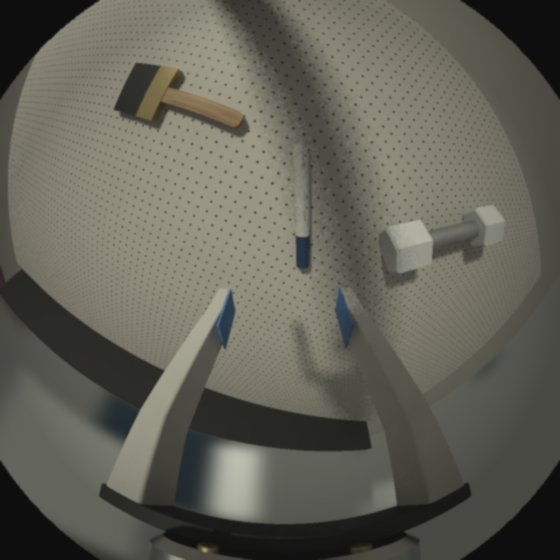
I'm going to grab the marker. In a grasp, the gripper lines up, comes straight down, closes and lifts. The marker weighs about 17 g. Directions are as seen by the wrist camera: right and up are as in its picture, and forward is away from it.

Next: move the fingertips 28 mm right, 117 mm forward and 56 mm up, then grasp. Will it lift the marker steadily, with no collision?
Yes
